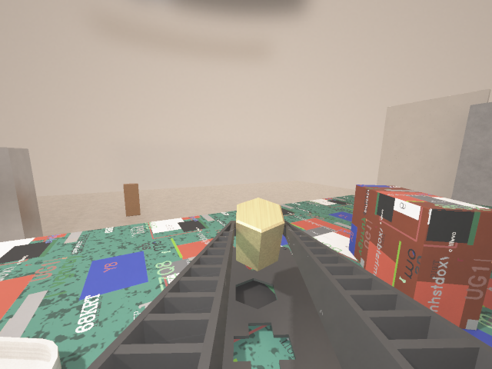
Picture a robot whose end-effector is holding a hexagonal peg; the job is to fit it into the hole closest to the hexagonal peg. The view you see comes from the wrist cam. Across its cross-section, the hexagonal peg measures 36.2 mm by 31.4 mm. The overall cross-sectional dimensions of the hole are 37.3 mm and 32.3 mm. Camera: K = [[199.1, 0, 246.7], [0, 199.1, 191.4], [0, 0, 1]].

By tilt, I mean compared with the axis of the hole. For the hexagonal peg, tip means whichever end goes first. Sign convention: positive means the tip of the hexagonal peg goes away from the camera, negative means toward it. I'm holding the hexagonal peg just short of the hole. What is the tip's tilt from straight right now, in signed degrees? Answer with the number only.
23.8

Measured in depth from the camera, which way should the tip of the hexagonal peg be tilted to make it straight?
Toward the camera

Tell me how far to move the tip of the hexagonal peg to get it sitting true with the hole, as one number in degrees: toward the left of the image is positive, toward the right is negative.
-2.1°

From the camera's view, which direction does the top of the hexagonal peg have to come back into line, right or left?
Left

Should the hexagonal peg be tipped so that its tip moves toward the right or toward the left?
Its tip should move toward the right.
